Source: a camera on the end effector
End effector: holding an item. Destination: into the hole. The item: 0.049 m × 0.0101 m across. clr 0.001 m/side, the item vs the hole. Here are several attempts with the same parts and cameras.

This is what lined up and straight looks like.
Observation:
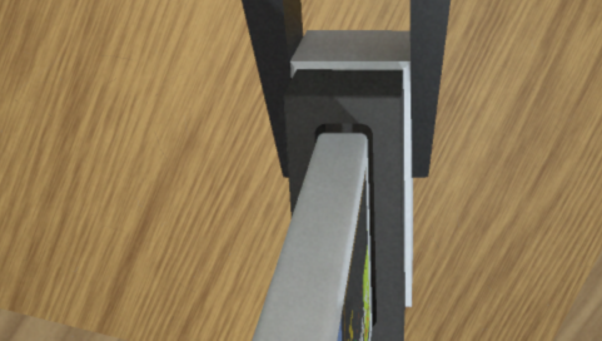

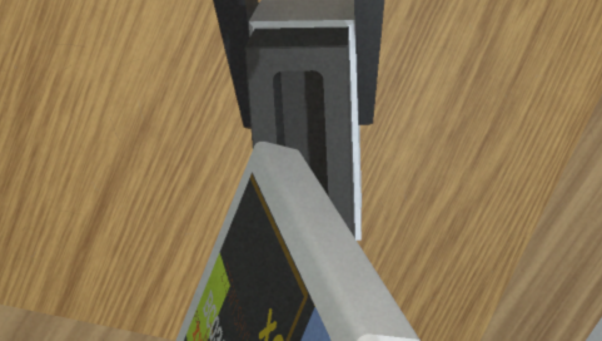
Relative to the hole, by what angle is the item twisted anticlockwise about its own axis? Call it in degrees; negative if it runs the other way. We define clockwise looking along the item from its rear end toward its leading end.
-25.1

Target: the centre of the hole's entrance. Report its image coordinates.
(302, 166)

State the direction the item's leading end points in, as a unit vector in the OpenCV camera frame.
[-0.42, -0.27, 0.86]

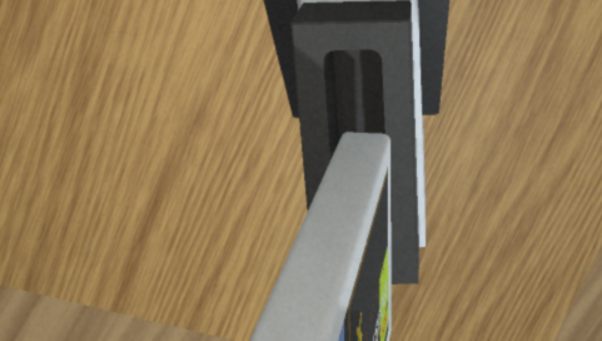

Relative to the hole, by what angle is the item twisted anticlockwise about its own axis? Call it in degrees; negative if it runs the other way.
-2.1

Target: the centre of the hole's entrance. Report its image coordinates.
(358, 162)

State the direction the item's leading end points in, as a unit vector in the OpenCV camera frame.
[0.06, -0.31, 0.95]

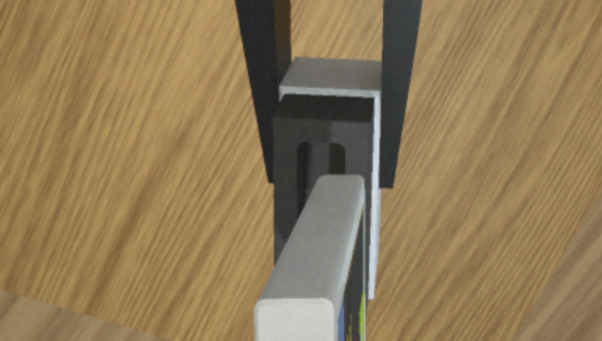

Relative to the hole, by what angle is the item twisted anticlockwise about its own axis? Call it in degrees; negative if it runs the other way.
2.9

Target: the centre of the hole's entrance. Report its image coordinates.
(320, 232)

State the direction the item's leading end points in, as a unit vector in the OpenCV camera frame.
[-0.04, -0.07, 1.00]

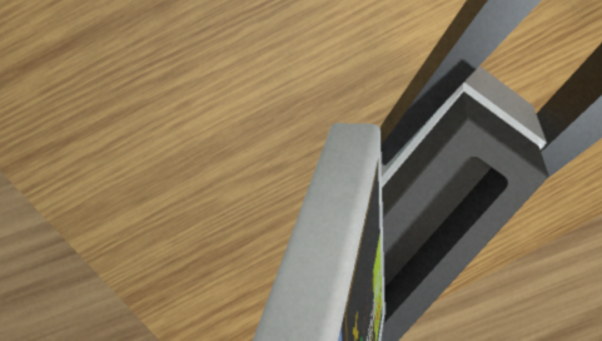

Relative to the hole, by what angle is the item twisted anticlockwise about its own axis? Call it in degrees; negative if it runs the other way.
37.6

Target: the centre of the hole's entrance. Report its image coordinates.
(423, 244)

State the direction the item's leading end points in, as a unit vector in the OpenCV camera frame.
[0.03, -0.37, 0.93]
